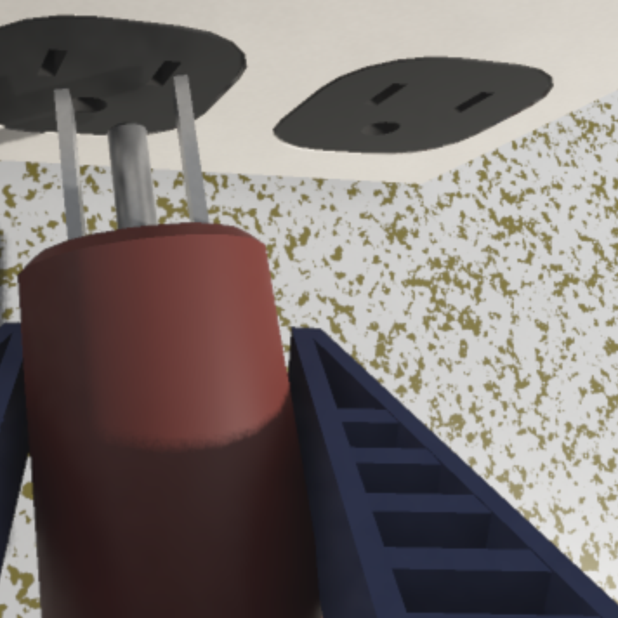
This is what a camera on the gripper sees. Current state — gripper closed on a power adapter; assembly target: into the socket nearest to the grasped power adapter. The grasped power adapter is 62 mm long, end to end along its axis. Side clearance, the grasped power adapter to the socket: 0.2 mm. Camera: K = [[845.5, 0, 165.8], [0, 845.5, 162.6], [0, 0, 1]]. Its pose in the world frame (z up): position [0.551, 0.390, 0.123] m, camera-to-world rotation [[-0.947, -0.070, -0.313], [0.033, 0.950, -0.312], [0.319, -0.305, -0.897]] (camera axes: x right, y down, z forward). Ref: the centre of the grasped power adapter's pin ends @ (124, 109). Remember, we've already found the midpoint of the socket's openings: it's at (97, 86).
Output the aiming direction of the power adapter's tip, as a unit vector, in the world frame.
[0.08, -1.00, -0.04]
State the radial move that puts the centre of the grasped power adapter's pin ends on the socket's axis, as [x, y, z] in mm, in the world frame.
[2.9, 0.0, -0.5]
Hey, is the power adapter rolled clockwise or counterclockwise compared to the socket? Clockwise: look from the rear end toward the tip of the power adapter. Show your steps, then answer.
Across its tip, its midline runs from (62, 116) to (185, 102)
Matched to the socket, that would run from (63, 108) to (181, 110)
So it's rolled about 18° counterclockwise
So: Counterclockwise
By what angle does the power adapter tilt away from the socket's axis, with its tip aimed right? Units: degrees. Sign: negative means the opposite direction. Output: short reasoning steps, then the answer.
Tip at (124, 109)
50 mm back along its center line: (181, 586)
If it were straight, that would be at (140, 589)
The difference has a component of 40.2 px right
At about 10.36 px/mm, that's 40.2 / 10.36 = 3.9 mm
Its rear end leans asin(3.9 / 50) = 4° that way, so its tip points left
So: -4
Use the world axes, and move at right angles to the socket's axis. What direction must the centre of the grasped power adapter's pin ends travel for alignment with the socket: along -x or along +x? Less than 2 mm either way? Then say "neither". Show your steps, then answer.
Move right ≈ -3.0 mm, along [-0.96, -0.01, 0.27]
Move to the far side ≈ -0.3 mm, along [-0.27, 0.00, -0.96]
x: -3.0 × -0.96 + -0.3 × -0.27 = 3.0 mm
So: +x
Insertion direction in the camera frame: [-0.05, -0.95, 0.31]
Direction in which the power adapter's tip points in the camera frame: [-0.13, -0.94, 0.32]
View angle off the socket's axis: 67°
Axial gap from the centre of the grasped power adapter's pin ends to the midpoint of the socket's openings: 2.8 mm
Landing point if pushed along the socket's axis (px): (123, 87)
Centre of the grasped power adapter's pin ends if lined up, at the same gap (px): (98, 108)
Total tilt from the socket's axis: 5°
